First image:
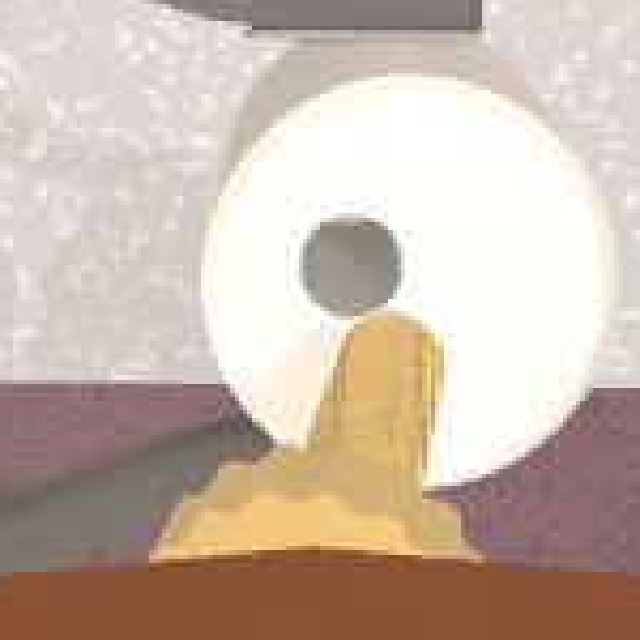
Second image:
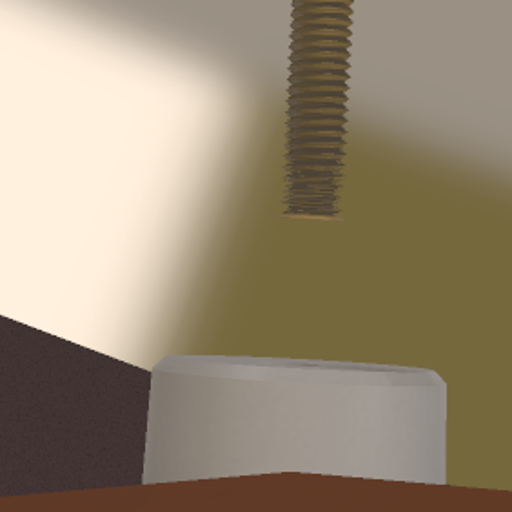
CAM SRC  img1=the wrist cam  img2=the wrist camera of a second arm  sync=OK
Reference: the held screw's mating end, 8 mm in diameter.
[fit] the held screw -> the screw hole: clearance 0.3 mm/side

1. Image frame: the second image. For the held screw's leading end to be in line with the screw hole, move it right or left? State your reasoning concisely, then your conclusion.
Tip at (311, 220), screw hole at (283, 363)
Gap along the axis ≈ 16.8 mm
Pushed straight in, it lands at (304, 363)
Its miss has a component of 21.2 px right
Scale that way ≈ 8.68 px/mm
Offset = 21.2 / 8.68 = 2.4 mm
So: Left

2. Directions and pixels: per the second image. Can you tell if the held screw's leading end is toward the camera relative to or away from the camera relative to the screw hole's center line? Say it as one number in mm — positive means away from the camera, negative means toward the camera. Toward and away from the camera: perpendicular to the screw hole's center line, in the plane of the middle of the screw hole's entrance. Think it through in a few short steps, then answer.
The second image: tip at (311, 220), screw hole at (283, 363)
The first image: tip at (391, 362), screw hole at (351, 266)
Let g be the gap along the axis, d the offset away from the second image's camera, and s the offset to the right in the second image
s ≈ 2.4 mm
In the second image it looks 16.8 mm out along the axis: 1.0 g + 0.03 d = 16.8
In the first image it looks 2.4 mm across the axis (right is positive): 1.0 d - 0.06 s = 2.4
Solving: g = 16.7 mm, d = 2.5 mm
So: 2.5

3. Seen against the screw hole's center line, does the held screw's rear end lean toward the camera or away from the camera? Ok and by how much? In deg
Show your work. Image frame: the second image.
Tip at (311, 220)
20 mm back along its center line: (319, 57)
If it were straight, that would be at (318, 62)
The difference has a component of 6.8 px toward the camera
At about 2.52 px/mm, that's 6.8 / 2.52 = 2.7 mm
Its rear end leans asin(2.7 / 20) = 8° that way, so its tip points away from the camera
So: Toward, 8°
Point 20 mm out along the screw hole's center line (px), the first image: (357, 344)
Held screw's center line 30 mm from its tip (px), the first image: (344, 534)
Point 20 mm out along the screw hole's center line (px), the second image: (292, 189)
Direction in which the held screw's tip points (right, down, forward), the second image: [-0.05, 0.99, -0.10]
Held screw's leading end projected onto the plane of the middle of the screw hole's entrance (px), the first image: (383, 295)
